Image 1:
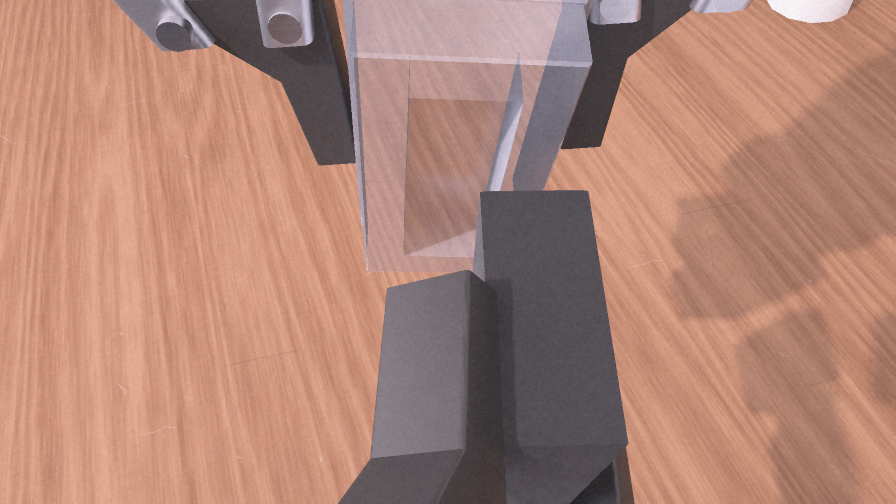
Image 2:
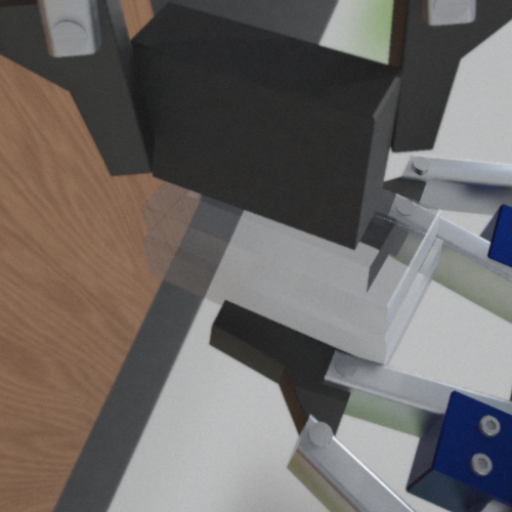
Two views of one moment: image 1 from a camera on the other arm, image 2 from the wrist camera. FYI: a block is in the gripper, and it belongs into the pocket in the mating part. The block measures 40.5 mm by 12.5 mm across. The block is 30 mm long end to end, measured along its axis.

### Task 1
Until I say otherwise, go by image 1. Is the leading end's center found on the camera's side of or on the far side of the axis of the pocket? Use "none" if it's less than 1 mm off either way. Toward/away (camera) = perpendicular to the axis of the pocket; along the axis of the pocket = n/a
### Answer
far side

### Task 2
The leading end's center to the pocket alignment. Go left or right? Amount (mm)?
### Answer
left, 8.6 mm

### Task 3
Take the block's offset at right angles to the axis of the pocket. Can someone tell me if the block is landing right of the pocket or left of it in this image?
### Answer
It's landing right of it.

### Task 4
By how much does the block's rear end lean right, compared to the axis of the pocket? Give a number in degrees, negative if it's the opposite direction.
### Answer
1

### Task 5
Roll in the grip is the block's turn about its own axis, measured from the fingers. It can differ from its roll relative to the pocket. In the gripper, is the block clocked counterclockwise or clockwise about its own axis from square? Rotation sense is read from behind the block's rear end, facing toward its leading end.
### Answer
clockwise

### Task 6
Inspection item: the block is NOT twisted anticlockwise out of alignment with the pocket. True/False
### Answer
False

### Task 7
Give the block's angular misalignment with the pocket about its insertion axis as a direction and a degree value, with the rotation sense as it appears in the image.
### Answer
anticlockwise 4 deg

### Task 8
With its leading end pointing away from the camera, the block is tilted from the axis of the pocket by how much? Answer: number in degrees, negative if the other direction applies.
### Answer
3

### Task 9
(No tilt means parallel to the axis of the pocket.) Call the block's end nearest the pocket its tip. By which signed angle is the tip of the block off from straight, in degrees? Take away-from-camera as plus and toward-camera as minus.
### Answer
+3°

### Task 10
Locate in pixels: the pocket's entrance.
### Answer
[452, 193]

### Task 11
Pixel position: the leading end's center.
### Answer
[516, 271]

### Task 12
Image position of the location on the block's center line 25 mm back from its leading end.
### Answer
[531, 449]

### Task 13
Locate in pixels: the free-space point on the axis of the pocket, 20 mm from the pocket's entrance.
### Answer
[455, 317]

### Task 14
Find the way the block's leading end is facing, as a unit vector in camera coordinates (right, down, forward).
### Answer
[-0.02, -0.87, 0.50]

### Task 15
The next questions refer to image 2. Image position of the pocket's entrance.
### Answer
[289, 207]

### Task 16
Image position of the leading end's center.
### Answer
[264, 190]

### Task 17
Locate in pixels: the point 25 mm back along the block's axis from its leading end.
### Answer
[263, 80]

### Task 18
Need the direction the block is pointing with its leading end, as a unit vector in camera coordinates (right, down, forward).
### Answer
[0.00, 0.60, 0.80]

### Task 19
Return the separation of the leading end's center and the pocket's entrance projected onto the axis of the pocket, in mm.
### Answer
12.7 mm

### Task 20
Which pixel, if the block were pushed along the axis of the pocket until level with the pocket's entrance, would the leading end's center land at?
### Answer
[267, 235]

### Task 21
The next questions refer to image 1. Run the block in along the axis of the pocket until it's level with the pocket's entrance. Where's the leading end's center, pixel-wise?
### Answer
[510, 195]

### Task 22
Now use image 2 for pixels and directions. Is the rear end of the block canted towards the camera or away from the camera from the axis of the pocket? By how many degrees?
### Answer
towards, 1°

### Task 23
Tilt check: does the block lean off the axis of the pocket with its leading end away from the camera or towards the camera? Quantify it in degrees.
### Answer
away, 1°

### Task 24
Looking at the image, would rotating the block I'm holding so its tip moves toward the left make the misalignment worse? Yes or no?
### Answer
Yes
